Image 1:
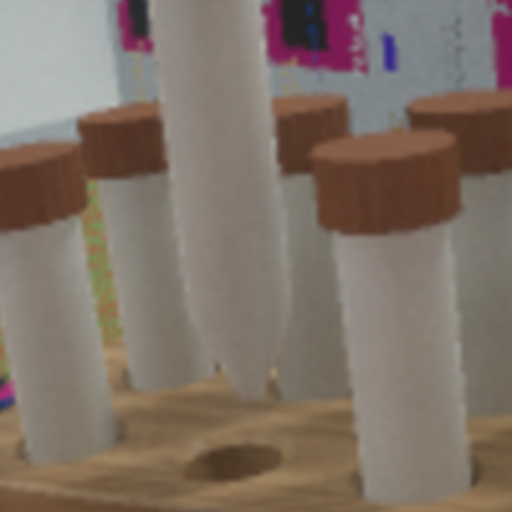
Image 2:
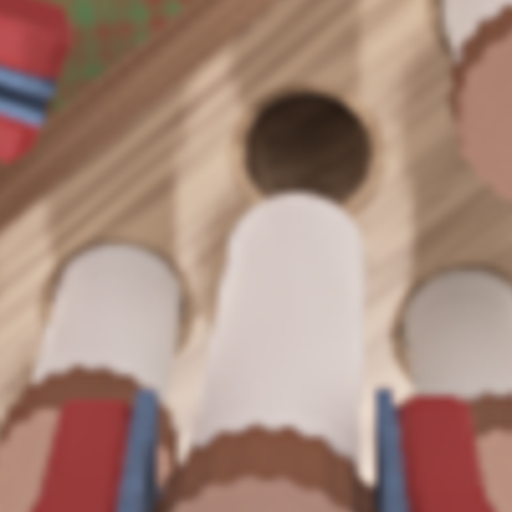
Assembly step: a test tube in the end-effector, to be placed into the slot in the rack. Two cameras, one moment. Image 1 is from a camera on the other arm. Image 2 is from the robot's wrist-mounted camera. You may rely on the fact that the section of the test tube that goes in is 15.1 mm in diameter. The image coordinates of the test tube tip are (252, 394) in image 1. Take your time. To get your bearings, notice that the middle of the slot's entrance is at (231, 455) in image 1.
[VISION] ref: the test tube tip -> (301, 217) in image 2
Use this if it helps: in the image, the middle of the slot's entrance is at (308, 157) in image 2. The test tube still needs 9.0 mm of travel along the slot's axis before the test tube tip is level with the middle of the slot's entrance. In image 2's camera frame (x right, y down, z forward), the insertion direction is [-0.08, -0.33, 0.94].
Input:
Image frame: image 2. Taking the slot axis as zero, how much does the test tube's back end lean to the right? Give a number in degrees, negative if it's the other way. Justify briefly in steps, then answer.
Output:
Tip at (301, 217)
50 mm back along its center line: (281, 399)
If it were straight, that would be at (304, 399)
The difference has a component of 23.1 px to the left
At about 10.73 px/mm, that's 23.1 / 10.73 = 2.2 mm
Its back end leans asin(2.2 / 50) = 3° that way, so its tip points to the right
Final answer: -3
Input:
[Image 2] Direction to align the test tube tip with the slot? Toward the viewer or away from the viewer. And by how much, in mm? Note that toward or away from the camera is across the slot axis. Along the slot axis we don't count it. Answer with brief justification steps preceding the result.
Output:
Image 2: tip at (301, 217), slot at (308, 157)
Image 1: tip at (252, 394), slot at (231, 455)
Let g be the gap along the axis, d the offset away from image 2's camera, and s the offset to the right in image 2
s ≈ -0.9 mm
In image 2 it looks 7.0 mm out along the axis: 0.31 g + 0.95 d + 0.01 s = 7.0
In image 1 it looks 8.4 mm out along the axis: 0.92 g + 0.11 d + 0.38 s = 8.4
Solving: g = 9.0 mm, d = 4.5 mm
Final answer: Toward, 4.5 mm
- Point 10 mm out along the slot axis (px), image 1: (221, 394)
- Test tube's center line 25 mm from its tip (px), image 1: (231, 233)
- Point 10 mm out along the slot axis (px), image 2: (308, 184)
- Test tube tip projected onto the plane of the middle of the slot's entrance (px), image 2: (301, 192)
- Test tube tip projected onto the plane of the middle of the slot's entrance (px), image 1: (260, 450)
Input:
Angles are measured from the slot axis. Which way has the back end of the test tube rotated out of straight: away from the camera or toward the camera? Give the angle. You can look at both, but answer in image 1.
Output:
Toward the camera, 2°
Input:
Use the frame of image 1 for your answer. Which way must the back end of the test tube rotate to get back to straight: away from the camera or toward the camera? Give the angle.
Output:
Away from the camera, 2°
